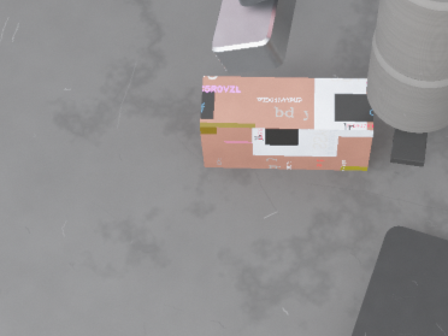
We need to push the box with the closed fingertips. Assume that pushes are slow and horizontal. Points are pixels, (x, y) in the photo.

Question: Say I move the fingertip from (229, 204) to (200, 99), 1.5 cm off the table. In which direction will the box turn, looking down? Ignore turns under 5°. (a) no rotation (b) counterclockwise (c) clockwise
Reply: c
